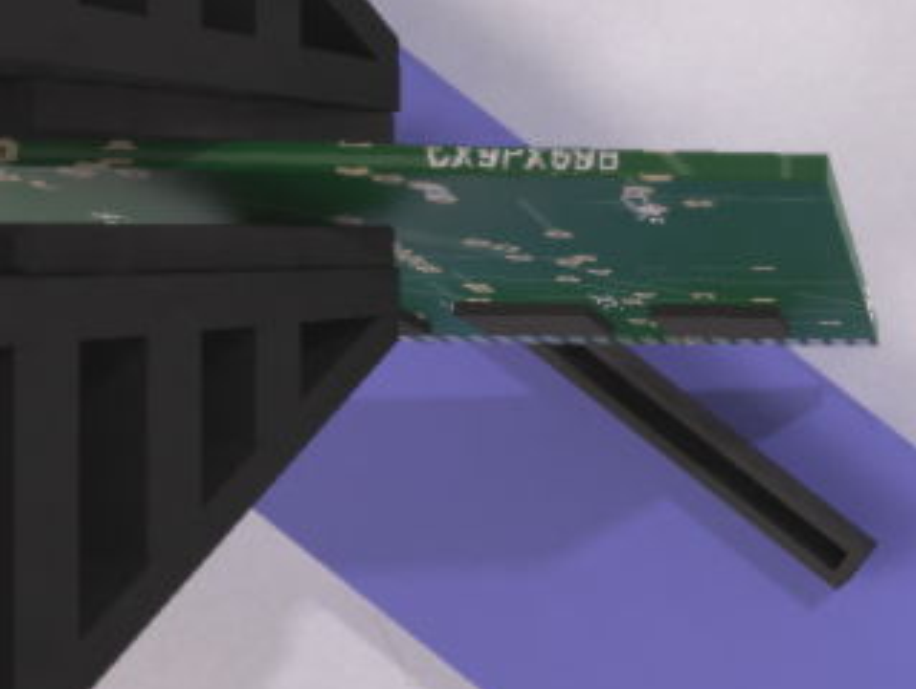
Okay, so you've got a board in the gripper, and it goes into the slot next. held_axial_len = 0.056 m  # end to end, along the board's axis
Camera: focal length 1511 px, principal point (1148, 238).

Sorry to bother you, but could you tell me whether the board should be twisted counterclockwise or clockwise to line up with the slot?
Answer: Clockwise
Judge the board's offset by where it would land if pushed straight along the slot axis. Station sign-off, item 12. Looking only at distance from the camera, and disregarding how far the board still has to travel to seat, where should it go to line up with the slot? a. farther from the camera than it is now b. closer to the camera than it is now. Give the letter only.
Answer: b
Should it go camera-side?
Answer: Yes.
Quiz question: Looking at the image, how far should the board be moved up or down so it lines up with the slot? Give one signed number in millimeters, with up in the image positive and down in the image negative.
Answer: -1.4 mm
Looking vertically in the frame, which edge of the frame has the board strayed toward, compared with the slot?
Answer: The top edge
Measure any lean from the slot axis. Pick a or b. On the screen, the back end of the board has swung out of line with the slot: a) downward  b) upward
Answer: b
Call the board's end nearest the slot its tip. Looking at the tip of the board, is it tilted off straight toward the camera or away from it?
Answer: Away
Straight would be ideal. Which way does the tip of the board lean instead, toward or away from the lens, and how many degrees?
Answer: Away from the lens, 4°
